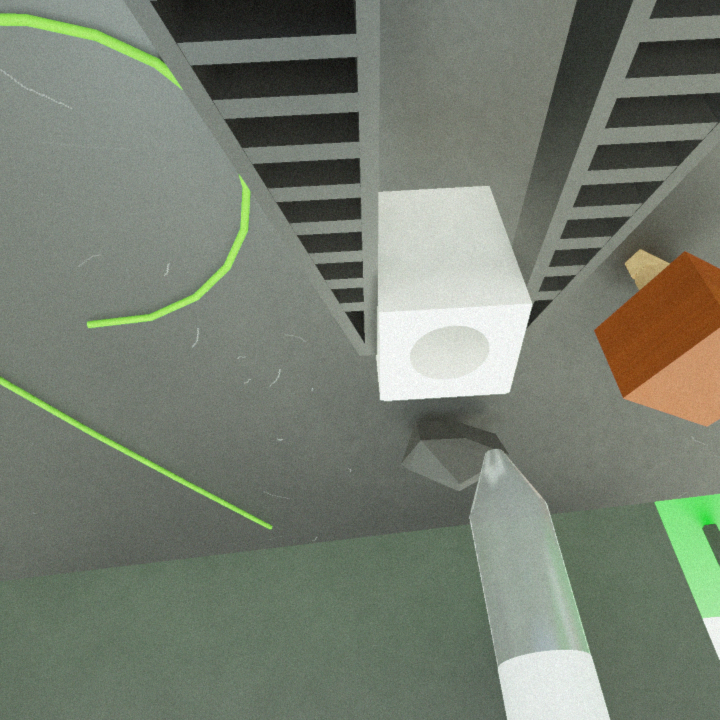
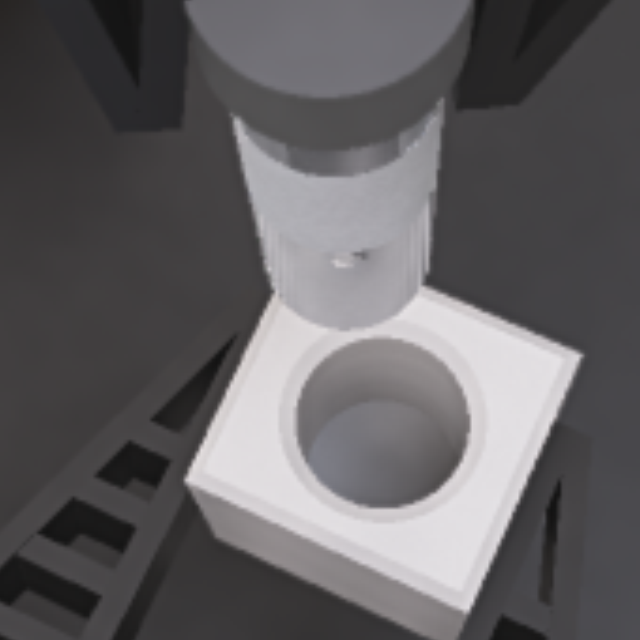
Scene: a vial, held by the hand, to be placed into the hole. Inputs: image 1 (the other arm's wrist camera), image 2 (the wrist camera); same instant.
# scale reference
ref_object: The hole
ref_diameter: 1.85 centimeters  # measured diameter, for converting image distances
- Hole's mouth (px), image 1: [450, 359]
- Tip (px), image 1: [494, 453]
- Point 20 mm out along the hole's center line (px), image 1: [465, 431]
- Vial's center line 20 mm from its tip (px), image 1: [515, 542]
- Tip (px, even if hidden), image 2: [348, 285]
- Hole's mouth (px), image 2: [382, 419]
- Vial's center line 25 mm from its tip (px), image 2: [344, 215]
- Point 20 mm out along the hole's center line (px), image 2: [381, 381]
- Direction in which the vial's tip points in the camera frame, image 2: [0.13, 0.29, 0.95]
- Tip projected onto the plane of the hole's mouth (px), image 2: [352, 333]
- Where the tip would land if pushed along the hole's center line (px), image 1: [475, 377]
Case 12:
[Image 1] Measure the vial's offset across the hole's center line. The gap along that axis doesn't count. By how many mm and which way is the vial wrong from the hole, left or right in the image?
5 mm right
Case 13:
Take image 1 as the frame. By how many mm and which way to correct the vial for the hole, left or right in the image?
5 mm left
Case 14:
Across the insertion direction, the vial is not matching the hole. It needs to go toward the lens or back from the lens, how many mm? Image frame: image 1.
Toward the lens, 9 mm.
